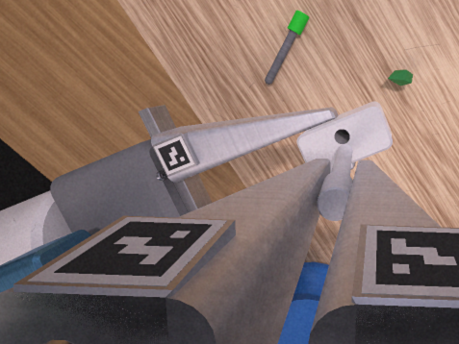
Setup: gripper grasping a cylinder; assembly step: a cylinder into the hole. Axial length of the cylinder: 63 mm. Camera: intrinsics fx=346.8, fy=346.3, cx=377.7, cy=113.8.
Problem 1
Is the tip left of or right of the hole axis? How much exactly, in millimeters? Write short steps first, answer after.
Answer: Tip at (345, 151), hole at (342, 136)
Gap along the axis ≈ 3.8 mm
Pushed straight in, it lands at (345, 149)
Its miss has a component of 3.6 px right
Scale that way ≈ 2.14 px/mm
Offset = 3.6 / 2.14 = 1.7 mm
Final answer: 1.7 mm right
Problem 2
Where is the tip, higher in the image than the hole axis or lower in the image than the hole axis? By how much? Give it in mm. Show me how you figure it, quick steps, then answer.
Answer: Tip at (345, 151), hole at (342, 136)
Gap along the axis ≈ 3.8 mm
Pushed straight in, it lands at (345, 149)
Its miss has a component of 12.7 px down in the image
Scale that way ≈ 2.1 px/mm
Offset = 12.7 / 2.1 = 6.0 mm
Final answer: 6.0 mm lower
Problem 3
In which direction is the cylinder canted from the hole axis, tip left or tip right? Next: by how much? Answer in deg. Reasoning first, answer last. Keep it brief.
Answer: Tip at (345, 151)
50 mm back along its center line: (337, 188)
If it were straight, that would be at (328, 188)
The difference has a component of 9.0 px right
At about 3.19 px/mm, that's 9.0 / 3.19 = 2.8 mm
Its rear end leans asin(2.8 / 50) = 3° that way, so its tip points left
Final answer: 3 degrees left
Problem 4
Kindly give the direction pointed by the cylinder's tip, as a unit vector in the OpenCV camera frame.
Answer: [-0.05, -0.13, 0.99]
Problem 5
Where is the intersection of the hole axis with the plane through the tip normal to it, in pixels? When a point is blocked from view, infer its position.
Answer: (341, 138)
